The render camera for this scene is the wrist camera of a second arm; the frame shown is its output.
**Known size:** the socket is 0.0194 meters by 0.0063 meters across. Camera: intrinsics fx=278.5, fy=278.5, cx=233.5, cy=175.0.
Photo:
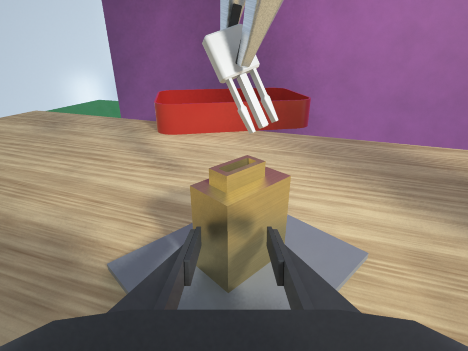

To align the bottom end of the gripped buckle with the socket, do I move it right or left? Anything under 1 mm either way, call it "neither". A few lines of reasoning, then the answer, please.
Tip at (264, 127), socket at (238, 164)
Gap along the axis ≈ 11.6 mm
Pushed straight in, it lands at (263, 148)
Its miss has a component of 24.4 px right
Scale that way ≈ 1.99 px/mm
Offset = 24.4 / 1.99 = 12.3 mm
So: left
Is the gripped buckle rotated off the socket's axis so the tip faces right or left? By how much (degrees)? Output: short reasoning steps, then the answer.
Tip at (264, 127)
50 mm back along its center line: (222, 34)
If it were straight, that would be at (269, 17)
The difference has a component of 46.6 px left
At about 2.11 px/mm, that's 46.6 / 2.11 = 22.1 mm
Its top leans asin(22.1 / 50) = 26° that way, so its tip points right
So: right, 26 degrees
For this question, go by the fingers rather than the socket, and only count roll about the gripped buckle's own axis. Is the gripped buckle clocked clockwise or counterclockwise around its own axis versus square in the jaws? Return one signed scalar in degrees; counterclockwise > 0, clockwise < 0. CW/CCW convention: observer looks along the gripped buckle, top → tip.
11
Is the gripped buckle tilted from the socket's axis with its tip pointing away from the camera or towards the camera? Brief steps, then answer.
If it were straight, the gripped buckle would be seen about 75° from end-on
It's seen about 88° from end-on
Its top leans 88 - 75 = 13° away from the camera, so its tip points towards the camera
So: towards
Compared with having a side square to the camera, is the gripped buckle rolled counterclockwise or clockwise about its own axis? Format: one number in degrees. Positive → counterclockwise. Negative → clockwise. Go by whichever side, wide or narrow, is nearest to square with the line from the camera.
26
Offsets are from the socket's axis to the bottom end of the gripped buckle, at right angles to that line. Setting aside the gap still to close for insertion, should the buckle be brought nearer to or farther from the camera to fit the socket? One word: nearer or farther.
nearer
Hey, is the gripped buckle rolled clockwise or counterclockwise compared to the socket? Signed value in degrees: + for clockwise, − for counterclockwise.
20
